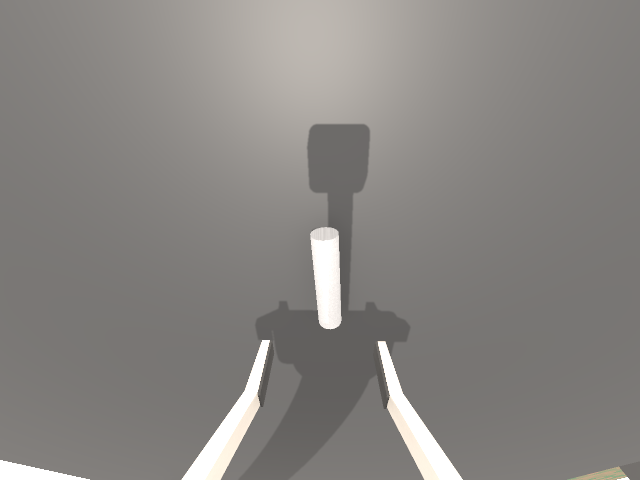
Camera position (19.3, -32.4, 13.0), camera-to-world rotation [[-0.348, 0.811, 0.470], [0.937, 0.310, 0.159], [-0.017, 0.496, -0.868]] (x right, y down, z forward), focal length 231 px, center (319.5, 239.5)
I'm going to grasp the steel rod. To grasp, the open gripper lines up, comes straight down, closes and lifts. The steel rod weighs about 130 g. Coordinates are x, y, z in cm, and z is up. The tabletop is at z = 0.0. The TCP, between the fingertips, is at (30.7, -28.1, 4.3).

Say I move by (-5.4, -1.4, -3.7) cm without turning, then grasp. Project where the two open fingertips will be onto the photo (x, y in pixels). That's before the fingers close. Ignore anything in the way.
(284, 233) and (381, 233)

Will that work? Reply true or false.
true
